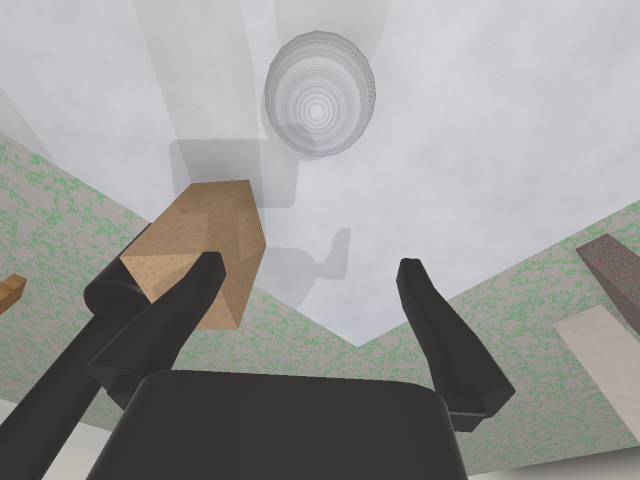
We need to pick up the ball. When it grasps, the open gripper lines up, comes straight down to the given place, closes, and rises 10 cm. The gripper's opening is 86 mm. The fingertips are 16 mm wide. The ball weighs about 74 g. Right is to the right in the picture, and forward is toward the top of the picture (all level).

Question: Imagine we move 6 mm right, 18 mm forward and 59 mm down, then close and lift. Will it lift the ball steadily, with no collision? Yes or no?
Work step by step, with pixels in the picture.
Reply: Open fingertips: (258, 181) and (395, 184)
Their height above the table: 43 mm
Way in: clear.
Between the pads: nothing. They close 8 mm to the side of it.
Answer: No
